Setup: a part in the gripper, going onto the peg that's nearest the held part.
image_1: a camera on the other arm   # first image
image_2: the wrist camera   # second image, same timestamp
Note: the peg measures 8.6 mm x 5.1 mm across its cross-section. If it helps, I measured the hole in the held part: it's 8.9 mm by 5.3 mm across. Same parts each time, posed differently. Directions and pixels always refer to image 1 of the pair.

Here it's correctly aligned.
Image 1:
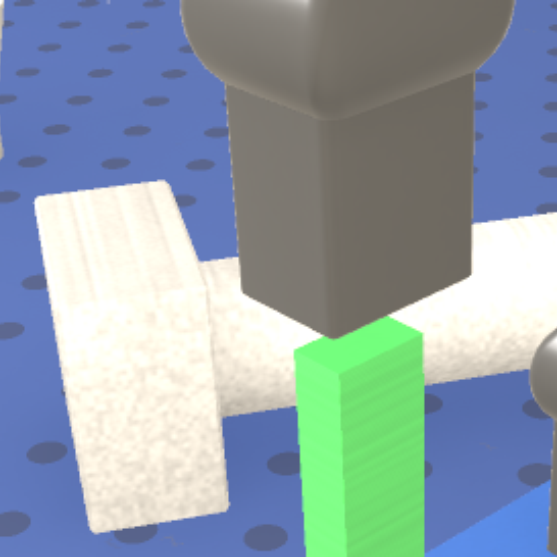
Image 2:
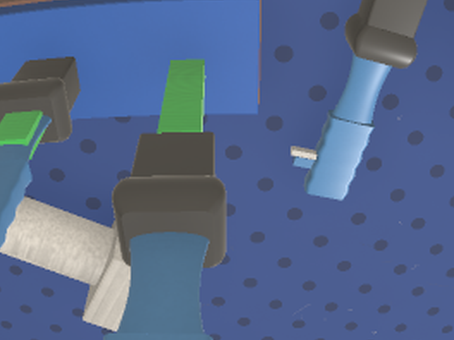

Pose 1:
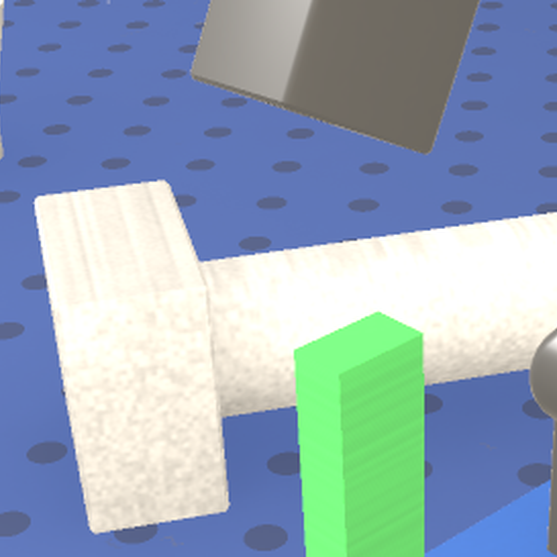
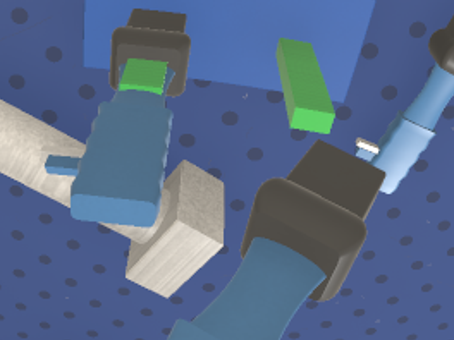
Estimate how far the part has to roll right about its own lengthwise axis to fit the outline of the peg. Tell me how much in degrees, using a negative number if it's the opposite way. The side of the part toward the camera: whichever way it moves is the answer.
1.0

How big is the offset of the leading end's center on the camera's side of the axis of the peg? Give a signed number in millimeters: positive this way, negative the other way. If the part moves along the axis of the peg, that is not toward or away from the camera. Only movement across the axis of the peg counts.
2.3
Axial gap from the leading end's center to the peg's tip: 18.5 mm
